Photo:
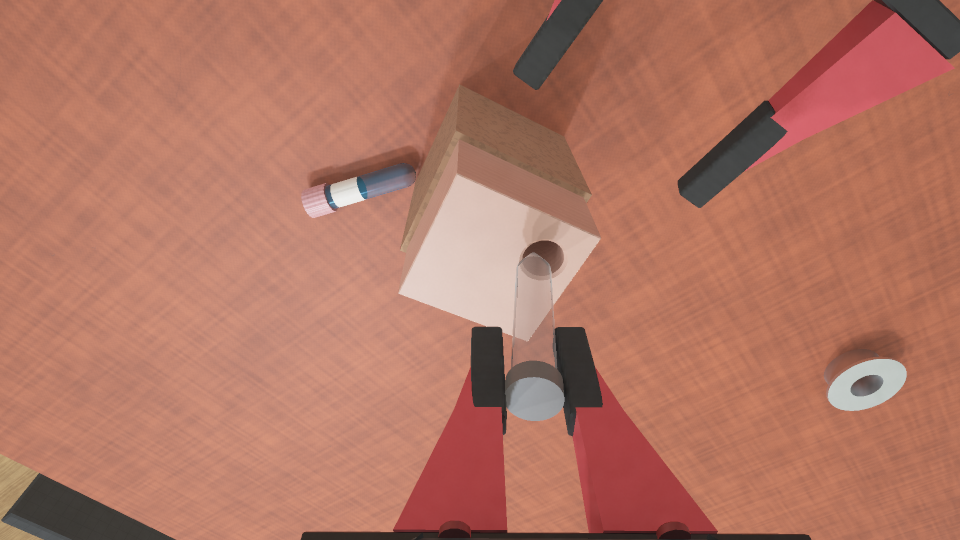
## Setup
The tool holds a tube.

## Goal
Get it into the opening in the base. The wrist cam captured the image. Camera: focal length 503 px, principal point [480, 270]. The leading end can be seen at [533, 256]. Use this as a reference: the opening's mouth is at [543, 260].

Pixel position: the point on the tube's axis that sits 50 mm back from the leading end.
[533, 347]
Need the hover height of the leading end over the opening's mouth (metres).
0.002 m
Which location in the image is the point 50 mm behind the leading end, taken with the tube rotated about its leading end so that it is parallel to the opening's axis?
[552, 354]
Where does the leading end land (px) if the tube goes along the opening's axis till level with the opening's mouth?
[532, 253]
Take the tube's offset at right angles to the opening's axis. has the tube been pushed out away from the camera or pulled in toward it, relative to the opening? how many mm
pulled in toward the camera, 4 mm
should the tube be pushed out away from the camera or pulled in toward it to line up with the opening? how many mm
pushed out away from the camera, 4 mm
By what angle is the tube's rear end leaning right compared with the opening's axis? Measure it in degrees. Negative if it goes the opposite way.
-5.2
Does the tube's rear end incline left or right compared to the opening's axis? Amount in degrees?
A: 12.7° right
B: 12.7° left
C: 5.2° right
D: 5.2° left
D
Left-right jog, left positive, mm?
-3 mm
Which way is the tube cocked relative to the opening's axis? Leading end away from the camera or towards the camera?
away
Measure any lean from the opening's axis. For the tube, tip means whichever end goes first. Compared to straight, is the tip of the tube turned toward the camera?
No
